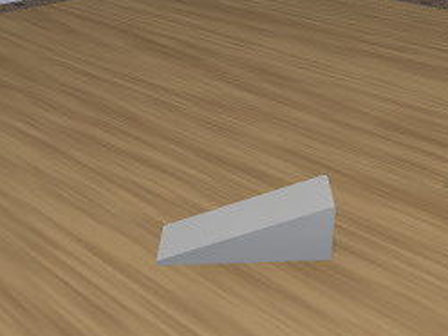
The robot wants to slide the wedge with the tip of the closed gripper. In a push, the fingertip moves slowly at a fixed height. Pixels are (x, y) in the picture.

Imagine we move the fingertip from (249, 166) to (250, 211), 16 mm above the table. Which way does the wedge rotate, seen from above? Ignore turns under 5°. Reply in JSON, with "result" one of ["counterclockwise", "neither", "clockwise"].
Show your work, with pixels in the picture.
In the picture, it goes mostly down.
The center of mass is at (267, 227). Projected to the push's height, it's at (267, 218).
The push's line passes left of the center of mass.
Pushing down, left of the center of mass, turns it counterclockwise.
Answer: {"result": "counterclockwise"}
